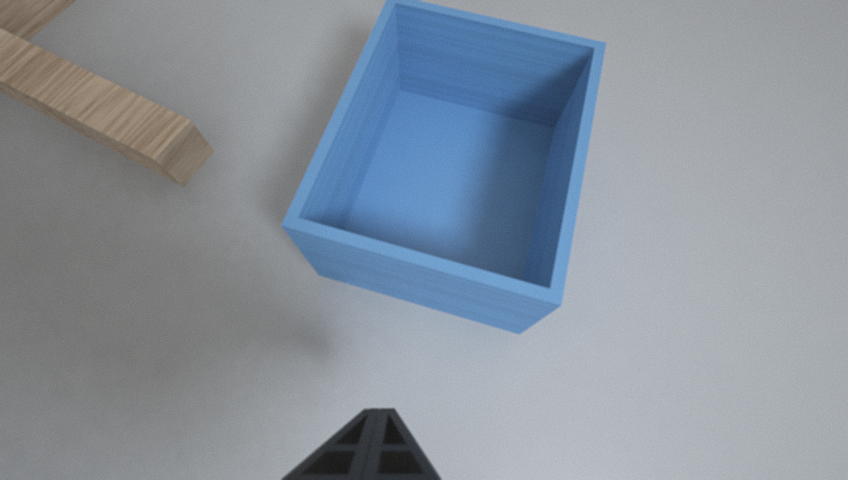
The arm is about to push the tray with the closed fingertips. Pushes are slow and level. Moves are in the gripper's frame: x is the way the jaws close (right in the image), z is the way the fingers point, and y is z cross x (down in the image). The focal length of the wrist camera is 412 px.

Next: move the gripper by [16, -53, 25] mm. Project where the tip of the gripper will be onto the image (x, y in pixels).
[434, 230]

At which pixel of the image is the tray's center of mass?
[453, 172]

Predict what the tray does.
It slides along with almost no turn.
